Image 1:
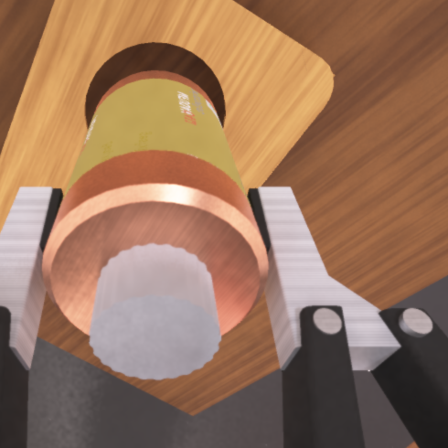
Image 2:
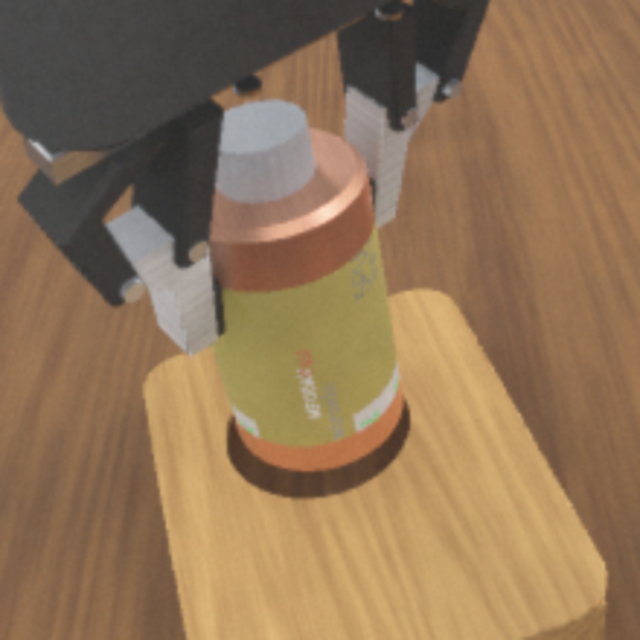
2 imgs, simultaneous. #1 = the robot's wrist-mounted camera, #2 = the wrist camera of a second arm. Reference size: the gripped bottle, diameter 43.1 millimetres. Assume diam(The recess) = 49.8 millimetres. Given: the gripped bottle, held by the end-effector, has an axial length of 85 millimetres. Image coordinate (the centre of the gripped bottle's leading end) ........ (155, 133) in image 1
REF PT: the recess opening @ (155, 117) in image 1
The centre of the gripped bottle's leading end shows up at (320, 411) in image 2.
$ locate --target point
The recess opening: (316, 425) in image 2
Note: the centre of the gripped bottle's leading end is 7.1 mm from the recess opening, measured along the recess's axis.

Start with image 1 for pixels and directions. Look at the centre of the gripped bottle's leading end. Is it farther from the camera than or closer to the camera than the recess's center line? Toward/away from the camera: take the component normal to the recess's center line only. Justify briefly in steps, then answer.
Image 1: leading end at (155, 133), recess at (155, 117)
Image 2: leading end at (320, 411), recess at (316, 425)
Let g be the gap along the axis, d the offset away from image 1's camera, and s the offset to the right in image 1
s ≈ 0.2 mm
In image 1 it looks 5.3 mm out along the axis: 0.35 g + 0.94 d = 5.3
In image 2 it looks 3.2 mm out along the axis: 0.69 g - 0.61 d + 0.39 s = 3.2
Solving: g = 7.2 mm, d = 3.0 mm
Final answer: farther
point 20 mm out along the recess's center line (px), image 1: (155, 140)
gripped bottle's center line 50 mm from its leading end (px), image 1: (155, 217)
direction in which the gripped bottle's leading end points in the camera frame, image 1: [0.00, -0.56, 0.83]
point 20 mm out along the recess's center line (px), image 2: (303, 371)
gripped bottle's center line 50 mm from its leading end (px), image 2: (285, 259)
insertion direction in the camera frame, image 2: [0.14, 0.82, 0.56]
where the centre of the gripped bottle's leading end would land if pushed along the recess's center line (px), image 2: (324, 430)
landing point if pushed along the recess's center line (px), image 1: (155, 125)
